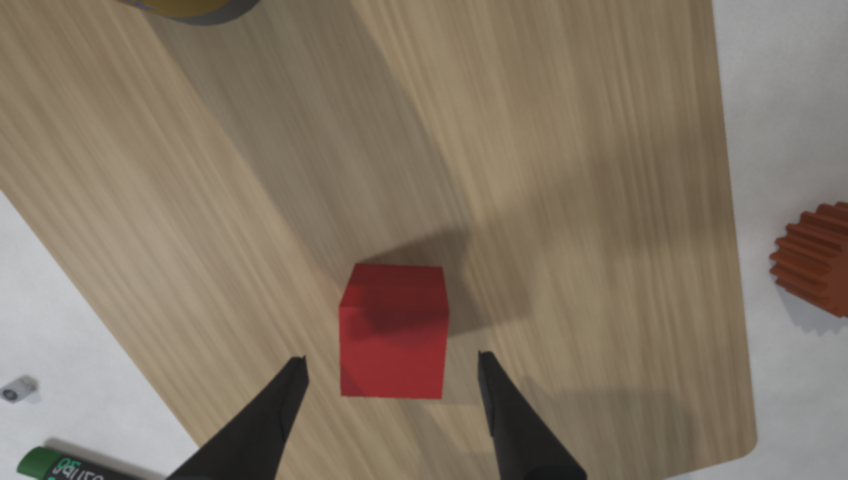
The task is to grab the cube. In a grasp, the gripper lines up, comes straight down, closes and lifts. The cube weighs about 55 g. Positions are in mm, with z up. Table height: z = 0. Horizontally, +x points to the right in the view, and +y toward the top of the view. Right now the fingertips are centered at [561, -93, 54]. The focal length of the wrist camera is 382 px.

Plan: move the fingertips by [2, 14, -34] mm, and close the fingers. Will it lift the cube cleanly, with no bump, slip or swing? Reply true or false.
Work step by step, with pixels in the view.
Open fingertips: [331, 284] and [470, 281]
Their height above the table: 20 mm
Way in: clear.
The fingers overlap it by 20 mm from their tips.
Width at the pads: 39 mm
Once gripped, the pads press on it head-on.
Weight: about 55 g
Center of mass: [395, 326], 19 mm horizontally from the middle of where it's gripped
The pads can hold that.
Answer: true

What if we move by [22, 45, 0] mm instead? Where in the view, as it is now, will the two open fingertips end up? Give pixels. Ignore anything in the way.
[368, 238] and [560, 233]

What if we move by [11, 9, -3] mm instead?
[342, 338] and [511, 333]

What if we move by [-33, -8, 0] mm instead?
[212, 390] and [379, 385]
